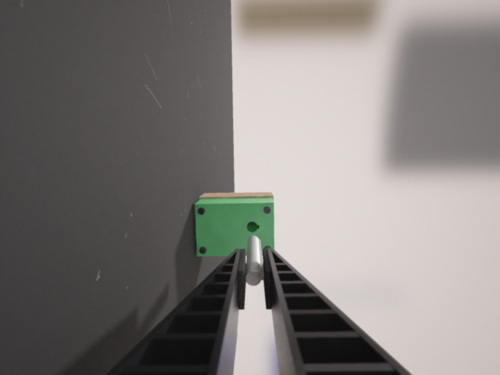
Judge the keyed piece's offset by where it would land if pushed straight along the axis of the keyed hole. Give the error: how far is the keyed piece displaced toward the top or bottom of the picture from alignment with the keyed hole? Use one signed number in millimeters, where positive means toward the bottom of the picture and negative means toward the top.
+1.9 mm
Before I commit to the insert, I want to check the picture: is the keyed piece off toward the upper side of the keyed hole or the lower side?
It's off toward the lower side in the picture.
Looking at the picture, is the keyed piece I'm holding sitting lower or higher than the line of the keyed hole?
lower
